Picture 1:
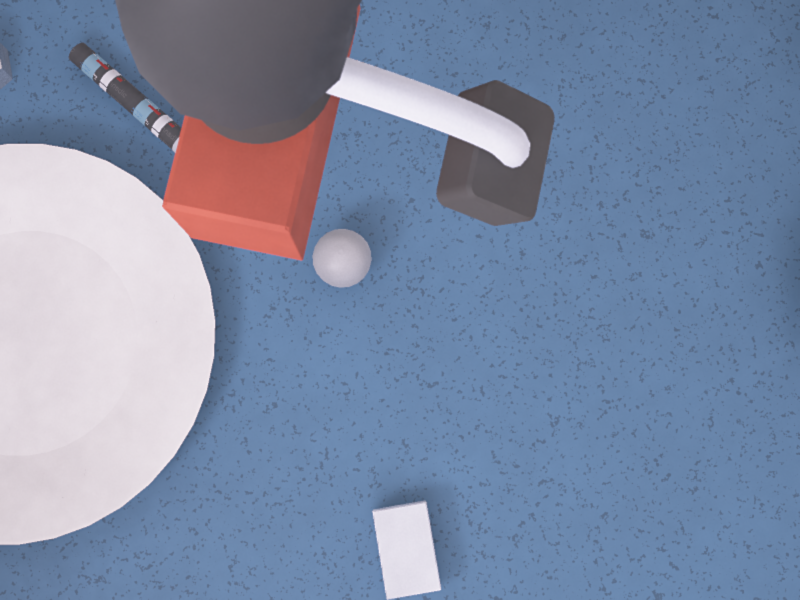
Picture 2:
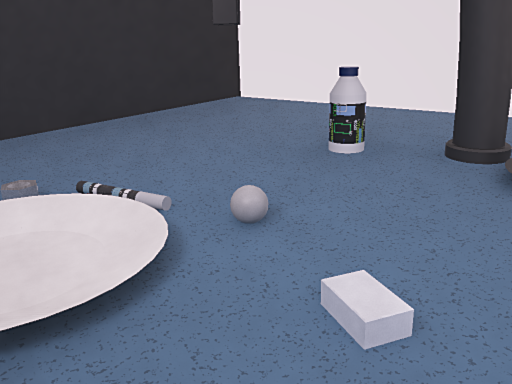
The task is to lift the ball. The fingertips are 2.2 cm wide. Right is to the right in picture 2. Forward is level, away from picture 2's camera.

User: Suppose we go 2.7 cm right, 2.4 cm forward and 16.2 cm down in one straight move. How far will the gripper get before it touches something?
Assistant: About 15.8 cm
